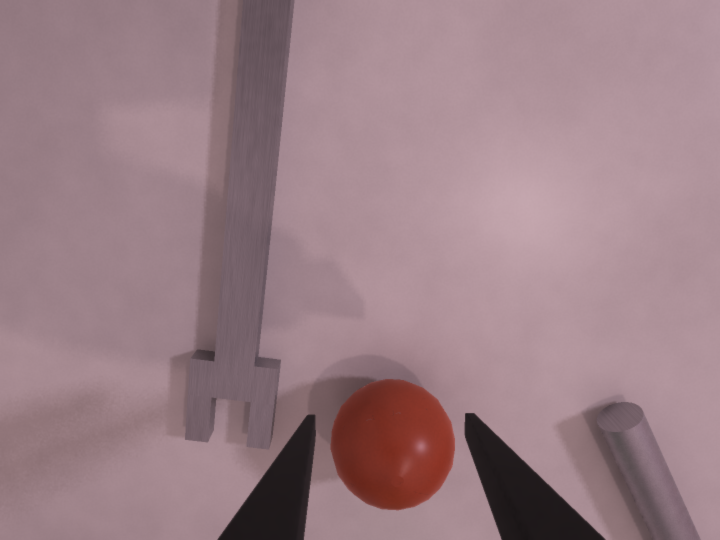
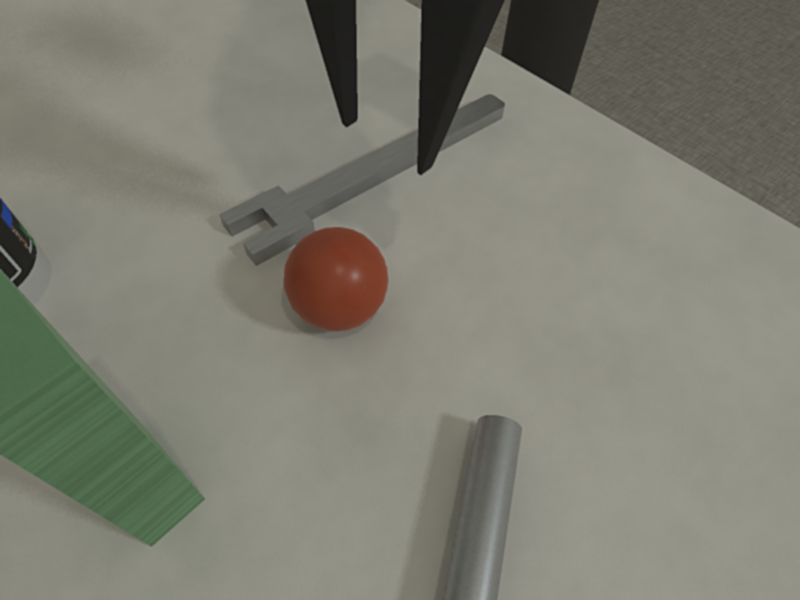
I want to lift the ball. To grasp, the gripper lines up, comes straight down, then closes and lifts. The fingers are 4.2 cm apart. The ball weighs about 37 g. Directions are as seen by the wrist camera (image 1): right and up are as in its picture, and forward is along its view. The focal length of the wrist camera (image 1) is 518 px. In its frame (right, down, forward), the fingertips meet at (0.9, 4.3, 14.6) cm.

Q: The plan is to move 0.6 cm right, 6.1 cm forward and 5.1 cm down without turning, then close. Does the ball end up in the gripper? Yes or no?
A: No

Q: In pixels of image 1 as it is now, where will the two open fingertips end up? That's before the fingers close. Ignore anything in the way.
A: (344, 507) and (449, 506)
